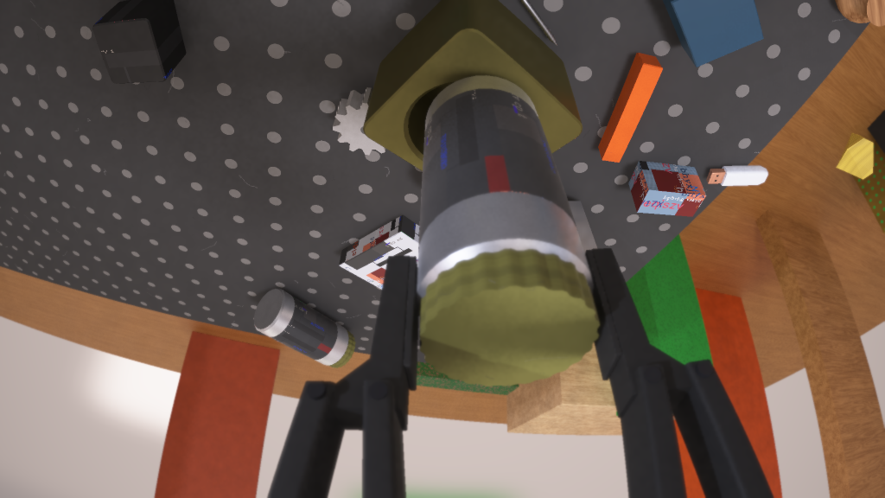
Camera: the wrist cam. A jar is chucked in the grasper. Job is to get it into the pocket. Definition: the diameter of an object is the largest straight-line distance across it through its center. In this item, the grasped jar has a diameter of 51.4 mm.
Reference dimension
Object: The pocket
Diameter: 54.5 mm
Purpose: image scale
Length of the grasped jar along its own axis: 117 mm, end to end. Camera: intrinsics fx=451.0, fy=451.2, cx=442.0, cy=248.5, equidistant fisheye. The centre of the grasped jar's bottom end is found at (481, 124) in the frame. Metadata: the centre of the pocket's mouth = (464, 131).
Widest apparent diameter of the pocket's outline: 114 px
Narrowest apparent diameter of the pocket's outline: 86 px
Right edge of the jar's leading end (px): (532, 123)
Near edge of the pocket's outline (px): (463, 84)
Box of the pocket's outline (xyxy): [407, 85, 521, 171]
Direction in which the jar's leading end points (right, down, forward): [0.00, -0.71, 0.71]
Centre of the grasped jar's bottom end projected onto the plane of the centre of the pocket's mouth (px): (481, 118)
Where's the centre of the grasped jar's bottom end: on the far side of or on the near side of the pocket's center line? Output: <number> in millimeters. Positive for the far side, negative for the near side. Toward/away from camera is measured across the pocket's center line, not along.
-8
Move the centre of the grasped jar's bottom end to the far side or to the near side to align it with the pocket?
Far side
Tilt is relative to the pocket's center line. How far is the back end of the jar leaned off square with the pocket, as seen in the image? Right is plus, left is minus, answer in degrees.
2.9°
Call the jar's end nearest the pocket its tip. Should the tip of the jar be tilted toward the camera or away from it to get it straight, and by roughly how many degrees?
Toward the camera, 9.9°
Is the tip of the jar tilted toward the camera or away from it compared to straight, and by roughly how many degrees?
Away from the camera, 9.9°
